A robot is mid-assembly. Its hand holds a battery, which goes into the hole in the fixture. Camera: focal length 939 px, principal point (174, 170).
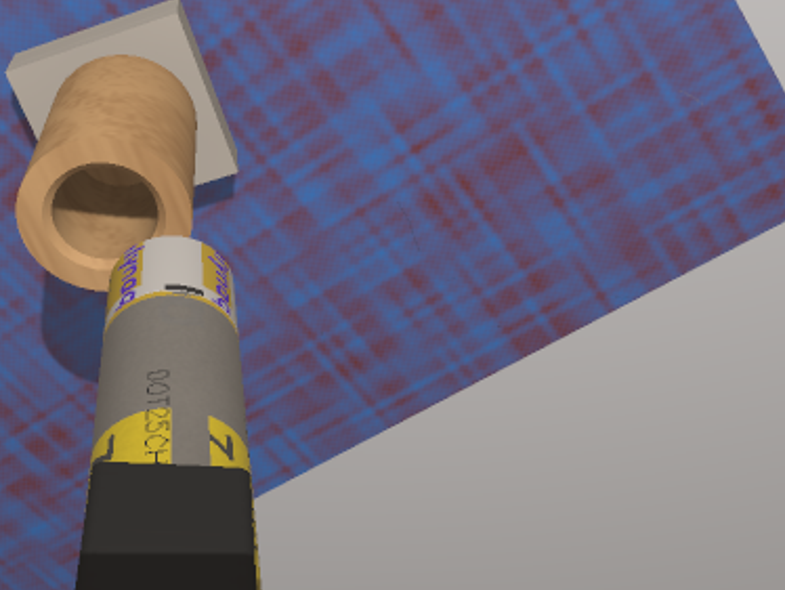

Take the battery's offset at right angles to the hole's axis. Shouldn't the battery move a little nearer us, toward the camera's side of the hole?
No

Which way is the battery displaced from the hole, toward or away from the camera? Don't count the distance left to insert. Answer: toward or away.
toward

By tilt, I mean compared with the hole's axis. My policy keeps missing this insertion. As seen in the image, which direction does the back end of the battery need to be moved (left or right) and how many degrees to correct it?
Left, 3 degrees

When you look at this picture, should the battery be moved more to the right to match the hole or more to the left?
left

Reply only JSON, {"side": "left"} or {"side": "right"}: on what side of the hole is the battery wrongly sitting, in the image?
{"side": "right"}
